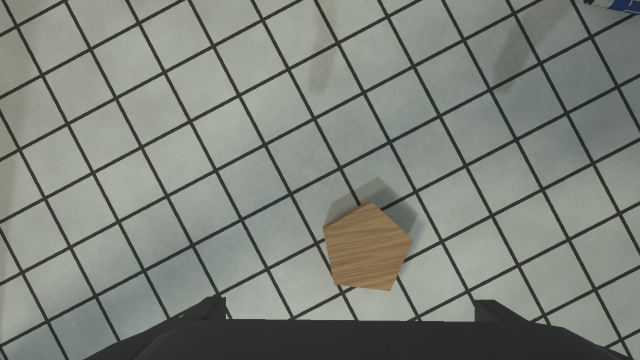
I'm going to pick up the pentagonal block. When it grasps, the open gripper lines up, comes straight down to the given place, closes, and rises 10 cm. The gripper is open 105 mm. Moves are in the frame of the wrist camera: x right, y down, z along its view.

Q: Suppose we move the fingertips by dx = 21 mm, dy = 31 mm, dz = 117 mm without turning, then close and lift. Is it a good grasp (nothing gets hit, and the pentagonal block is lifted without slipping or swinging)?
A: No.

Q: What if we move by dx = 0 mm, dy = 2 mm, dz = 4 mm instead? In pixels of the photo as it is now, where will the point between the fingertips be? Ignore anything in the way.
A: (348, 318)

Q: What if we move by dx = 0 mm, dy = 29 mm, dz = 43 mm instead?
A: (343, 341)

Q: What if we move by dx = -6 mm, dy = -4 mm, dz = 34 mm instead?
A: (332, 284)

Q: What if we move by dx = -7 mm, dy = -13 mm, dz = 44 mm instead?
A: (330, 262)

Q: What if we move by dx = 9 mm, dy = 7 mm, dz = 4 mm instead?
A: (369, 330)

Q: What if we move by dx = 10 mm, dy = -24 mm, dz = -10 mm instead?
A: (377, 265)
